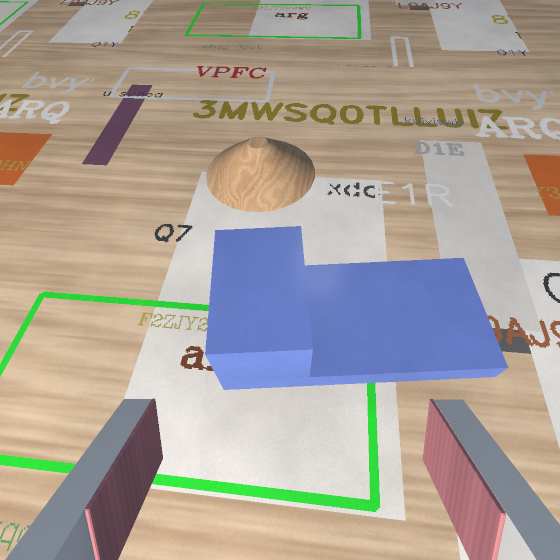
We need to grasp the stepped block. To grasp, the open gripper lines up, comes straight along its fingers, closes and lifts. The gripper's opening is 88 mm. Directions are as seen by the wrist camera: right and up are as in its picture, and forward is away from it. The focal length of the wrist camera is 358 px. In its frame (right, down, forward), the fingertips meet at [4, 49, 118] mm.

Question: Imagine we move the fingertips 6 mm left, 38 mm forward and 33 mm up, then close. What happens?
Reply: It's held firmly, and lifts cleanly.

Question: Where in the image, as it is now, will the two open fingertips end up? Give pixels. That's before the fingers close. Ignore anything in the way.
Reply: [175, 318] and [376, 317]

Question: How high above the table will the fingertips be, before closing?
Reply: 23 mm

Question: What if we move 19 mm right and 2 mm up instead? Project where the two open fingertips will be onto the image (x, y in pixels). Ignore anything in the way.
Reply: [216, 423] and [483, 424]

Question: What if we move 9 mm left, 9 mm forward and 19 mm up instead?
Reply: [143, 365] and [391, 365]
